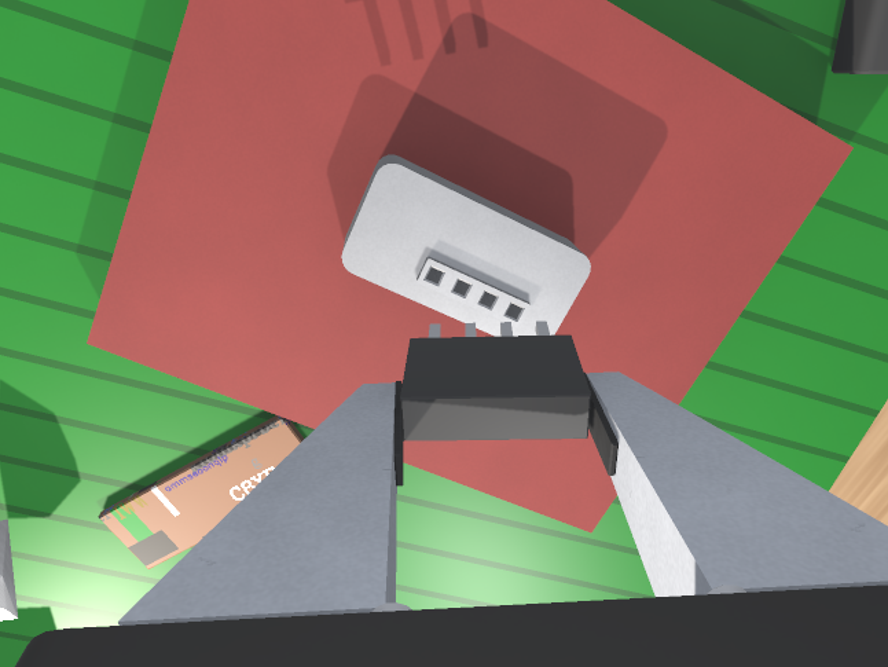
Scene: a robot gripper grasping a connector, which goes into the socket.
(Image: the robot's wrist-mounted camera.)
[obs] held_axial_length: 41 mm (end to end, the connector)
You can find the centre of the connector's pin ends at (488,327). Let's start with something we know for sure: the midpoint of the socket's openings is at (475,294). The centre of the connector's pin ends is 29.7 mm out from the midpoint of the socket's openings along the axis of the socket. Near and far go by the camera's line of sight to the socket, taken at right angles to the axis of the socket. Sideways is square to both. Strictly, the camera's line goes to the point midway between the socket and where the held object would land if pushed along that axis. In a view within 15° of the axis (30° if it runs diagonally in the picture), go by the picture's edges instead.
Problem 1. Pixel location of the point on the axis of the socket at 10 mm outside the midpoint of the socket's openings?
(479,306)
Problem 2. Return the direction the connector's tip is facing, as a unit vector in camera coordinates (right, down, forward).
[0.04, -0.47, 0.88]
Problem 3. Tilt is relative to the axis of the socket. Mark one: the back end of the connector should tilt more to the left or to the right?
right
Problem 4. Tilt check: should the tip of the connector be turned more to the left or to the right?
left
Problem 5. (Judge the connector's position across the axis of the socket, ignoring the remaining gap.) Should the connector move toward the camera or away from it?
away
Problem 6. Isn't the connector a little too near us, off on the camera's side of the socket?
Yes
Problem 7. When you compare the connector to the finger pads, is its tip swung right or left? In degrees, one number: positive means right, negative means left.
4
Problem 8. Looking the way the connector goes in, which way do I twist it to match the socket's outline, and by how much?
Clockwise, 28°
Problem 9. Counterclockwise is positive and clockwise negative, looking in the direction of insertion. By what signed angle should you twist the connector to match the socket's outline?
-28°
